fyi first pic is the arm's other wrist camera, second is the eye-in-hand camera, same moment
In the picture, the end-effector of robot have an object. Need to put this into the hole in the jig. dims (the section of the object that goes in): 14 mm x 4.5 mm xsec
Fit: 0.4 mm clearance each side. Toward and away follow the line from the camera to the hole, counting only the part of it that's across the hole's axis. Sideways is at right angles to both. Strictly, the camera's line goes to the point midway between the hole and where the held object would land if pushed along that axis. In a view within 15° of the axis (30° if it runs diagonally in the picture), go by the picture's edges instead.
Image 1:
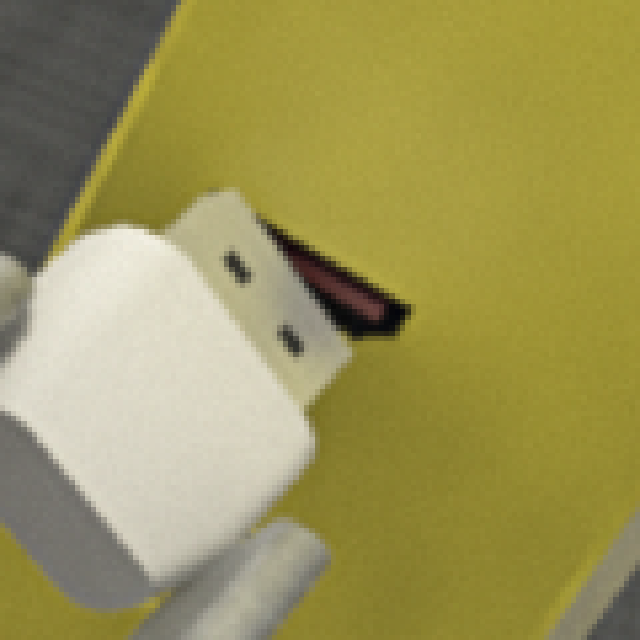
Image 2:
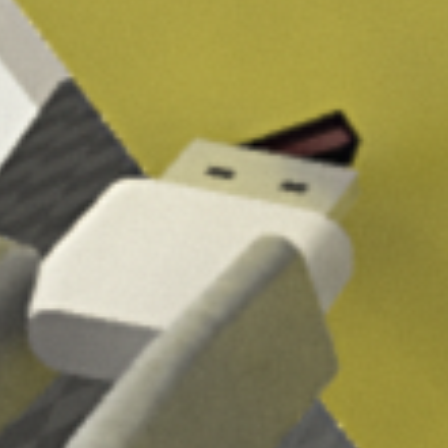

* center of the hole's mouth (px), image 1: (299, 275)
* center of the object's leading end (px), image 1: (270, 277)
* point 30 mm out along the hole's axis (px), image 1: (54, 518)
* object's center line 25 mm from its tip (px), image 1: (56, 498)
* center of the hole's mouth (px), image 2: (289, 156)
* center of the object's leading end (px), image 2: (280, 173)
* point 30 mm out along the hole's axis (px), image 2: (97, 341)
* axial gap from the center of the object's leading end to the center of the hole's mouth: 0.5 mm
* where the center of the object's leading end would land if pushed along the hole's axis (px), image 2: (283, 170)
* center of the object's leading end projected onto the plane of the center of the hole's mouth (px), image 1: (273, 273)
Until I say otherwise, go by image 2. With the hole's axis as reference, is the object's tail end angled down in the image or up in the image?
down
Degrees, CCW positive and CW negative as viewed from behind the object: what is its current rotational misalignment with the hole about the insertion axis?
-34.5°
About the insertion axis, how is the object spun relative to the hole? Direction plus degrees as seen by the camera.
CW 34.5°
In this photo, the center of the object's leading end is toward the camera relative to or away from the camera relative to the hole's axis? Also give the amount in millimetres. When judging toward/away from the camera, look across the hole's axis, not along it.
away, 1.7 mm
